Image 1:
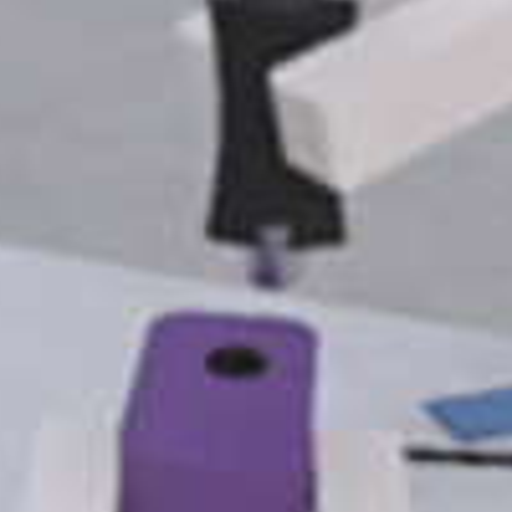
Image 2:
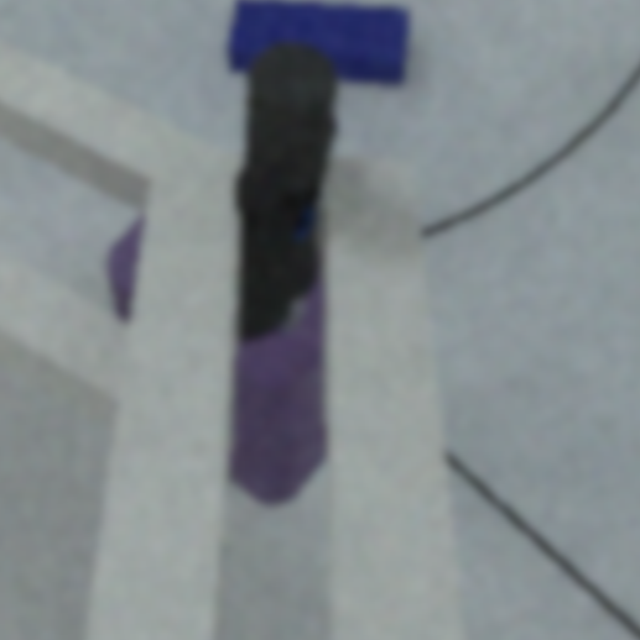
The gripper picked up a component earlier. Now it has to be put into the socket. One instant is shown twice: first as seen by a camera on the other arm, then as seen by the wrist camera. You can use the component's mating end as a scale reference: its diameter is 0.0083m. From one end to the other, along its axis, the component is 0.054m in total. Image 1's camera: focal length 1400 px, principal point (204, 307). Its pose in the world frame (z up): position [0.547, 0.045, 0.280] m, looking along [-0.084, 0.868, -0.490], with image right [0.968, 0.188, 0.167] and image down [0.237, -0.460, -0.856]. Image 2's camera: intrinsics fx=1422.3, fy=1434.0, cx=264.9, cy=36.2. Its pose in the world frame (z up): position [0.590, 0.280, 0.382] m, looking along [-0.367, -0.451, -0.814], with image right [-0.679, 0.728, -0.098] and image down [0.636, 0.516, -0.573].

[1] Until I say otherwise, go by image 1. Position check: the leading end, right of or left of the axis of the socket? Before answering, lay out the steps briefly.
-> Leading end at (274, 279), socket at (236, 362)
Gap along the axis ≈ 9.0 mm
Pushed straight in, it lands at (270, 338)
Its miss has a component of 33.0 px right
Scale that way ≈ 7.48 px/mm
Offset = 33.0 / 7.48 = 4.4 mm
Answer: right

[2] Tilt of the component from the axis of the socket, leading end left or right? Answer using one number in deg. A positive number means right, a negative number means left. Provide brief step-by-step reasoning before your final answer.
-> Leading end at (274, 279)
30 mm back along its center line: (280, 59)
If it were straight, that would be at (286, 62)
The difference has a component of 5.3 px left
At about 8.14 px/mm, that's 5.3 / 8.14 = 0.7 mm
Its tail end leans asin(0.7 / 30) = 1° that way, so its leading end points right
Answer: 1

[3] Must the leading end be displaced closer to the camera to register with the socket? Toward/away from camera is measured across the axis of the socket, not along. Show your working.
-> Image 1: leading end at (274, 279), socket at (236, 362)
Image 2: leading end at (273, 315), socket at (253, 301)
Let g be the gap along the axis, d the offset away from image 1's camera, and s the offset to the right in image 1
s ≈ 4.4 mm
In image 1 it looks 11.2 mm out along the axis: 0.86 g + 0.51 d - 0.01 s = 11.2
In image 2 it looks -2.0 mm out along the axis: 0.51 g - 0.51 d - 0.69 s = -2.0
Solving: g = 9.0 mm, d = 6.9 mm
Answer: yes
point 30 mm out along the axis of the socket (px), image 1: (245, 149)
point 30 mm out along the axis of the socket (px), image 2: (252, 185)
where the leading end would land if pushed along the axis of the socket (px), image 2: (273, 346)

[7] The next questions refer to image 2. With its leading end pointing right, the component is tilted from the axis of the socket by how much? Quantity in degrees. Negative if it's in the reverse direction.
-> -2
